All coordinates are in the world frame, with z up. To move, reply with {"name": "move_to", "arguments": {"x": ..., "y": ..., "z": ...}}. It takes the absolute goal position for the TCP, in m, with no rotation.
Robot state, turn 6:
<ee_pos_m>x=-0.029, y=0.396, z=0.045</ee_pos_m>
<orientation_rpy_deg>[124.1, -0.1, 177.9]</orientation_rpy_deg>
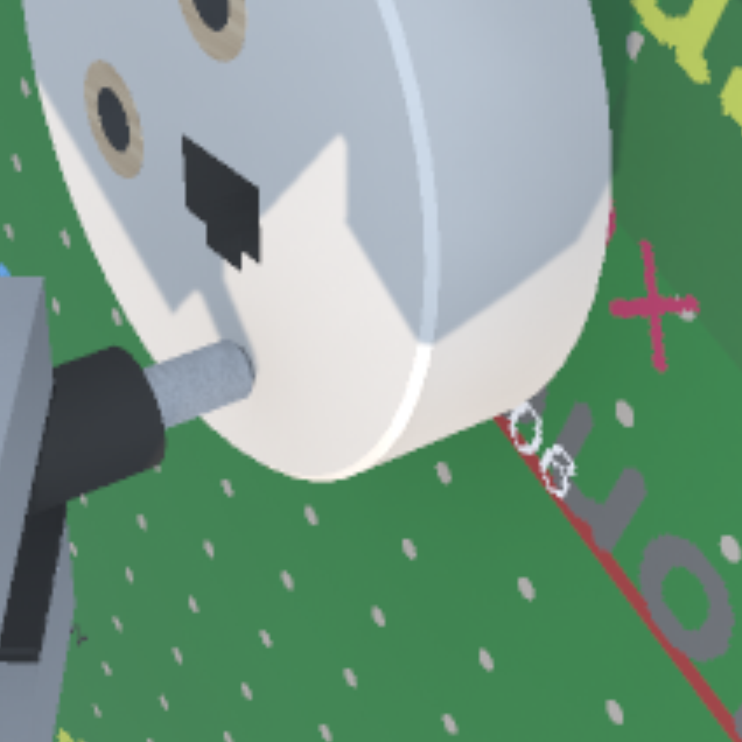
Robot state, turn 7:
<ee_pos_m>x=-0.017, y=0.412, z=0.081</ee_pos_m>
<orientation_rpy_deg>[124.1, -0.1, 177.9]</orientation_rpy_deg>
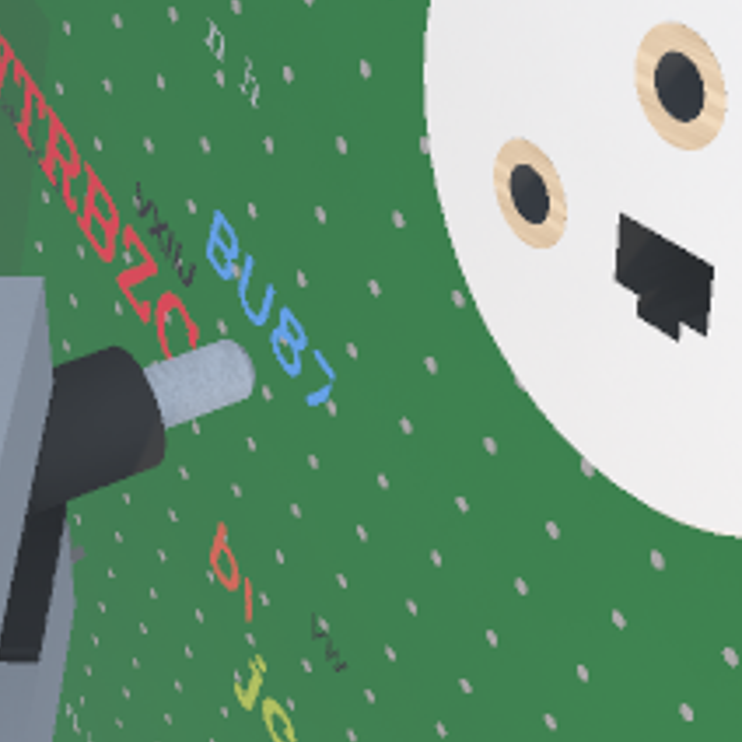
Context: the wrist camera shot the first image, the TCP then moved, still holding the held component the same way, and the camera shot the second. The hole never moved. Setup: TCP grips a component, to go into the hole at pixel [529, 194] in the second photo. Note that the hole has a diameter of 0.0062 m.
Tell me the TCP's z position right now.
0.081 m
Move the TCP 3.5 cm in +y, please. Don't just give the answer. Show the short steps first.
Now at x=-0.017, y=0.412, z=0.081
Move by x=0.000, y=0.035, z=0.000
x: -0.017 + 0.000 = -0.017
y: 0.412 + 0.035 = 0.447
z: 0.081 + 0.000 = 0.081
Answer: {"name": "move_to", "arguments": {"x": -0.017, "y": 0.447, "z": 0.081}}
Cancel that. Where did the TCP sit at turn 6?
x=-0.029, y=0.396, z=0.045
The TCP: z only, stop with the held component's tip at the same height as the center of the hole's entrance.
{"name": "move_to", "arguments": {"x": -0.017, "y": 0.412, "z": 0.045}}
